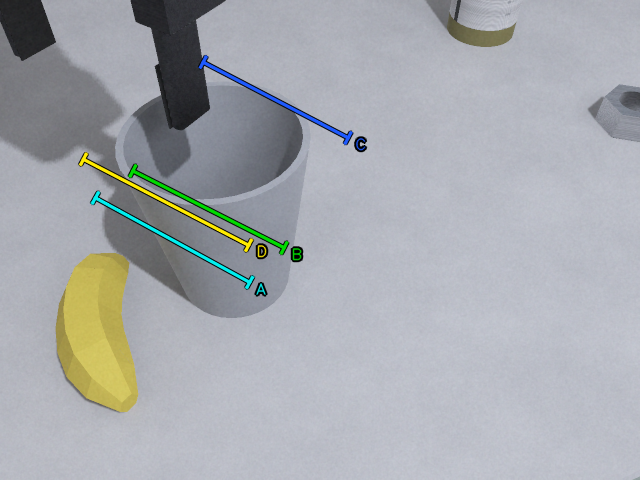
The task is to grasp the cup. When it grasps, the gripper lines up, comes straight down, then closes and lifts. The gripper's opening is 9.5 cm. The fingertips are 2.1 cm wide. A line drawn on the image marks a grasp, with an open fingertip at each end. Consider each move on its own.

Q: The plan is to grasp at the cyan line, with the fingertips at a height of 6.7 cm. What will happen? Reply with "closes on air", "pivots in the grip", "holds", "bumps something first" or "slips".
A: slips

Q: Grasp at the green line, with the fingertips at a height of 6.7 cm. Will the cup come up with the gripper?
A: Yes.
